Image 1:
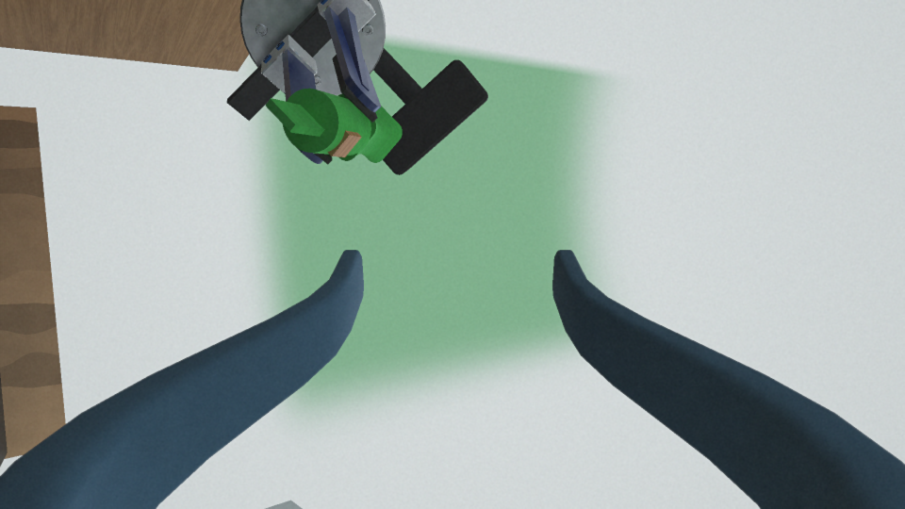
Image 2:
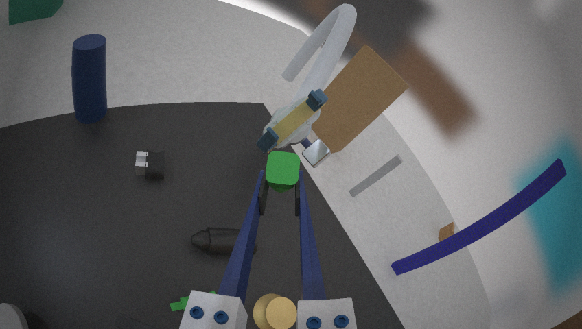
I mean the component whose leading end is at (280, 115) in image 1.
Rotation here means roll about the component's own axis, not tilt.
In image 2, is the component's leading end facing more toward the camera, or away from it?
away
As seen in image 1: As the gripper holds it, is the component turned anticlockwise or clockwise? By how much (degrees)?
anticlockwise, 6°
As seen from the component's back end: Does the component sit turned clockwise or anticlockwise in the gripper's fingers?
clockwise
